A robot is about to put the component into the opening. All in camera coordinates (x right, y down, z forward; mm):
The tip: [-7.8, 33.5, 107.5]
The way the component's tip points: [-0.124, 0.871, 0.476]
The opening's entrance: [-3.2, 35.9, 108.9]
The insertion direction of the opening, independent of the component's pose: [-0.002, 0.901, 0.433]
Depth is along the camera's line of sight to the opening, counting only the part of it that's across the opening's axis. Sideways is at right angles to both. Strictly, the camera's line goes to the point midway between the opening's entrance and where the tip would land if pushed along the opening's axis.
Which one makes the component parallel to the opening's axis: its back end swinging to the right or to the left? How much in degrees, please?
left, 7 deg
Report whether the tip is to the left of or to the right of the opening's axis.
left
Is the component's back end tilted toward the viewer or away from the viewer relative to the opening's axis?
toward
